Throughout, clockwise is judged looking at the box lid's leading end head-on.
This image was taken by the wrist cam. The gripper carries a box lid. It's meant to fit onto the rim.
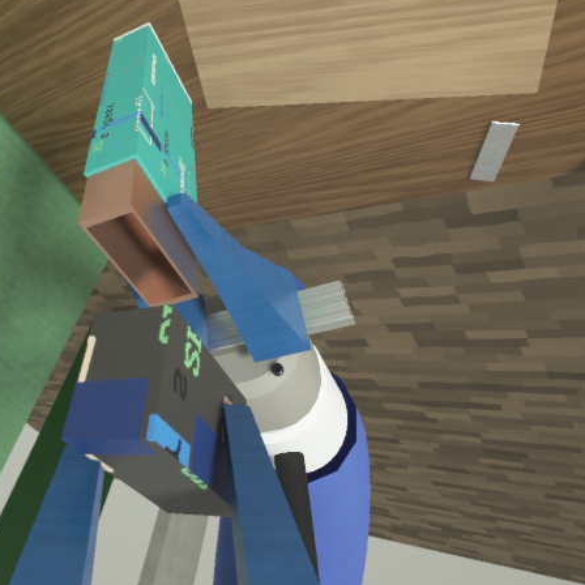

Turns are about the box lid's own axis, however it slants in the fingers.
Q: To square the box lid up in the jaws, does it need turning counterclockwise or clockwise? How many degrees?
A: counterclockwise, 26 deg

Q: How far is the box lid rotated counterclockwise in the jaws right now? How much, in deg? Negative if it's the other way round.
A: -26
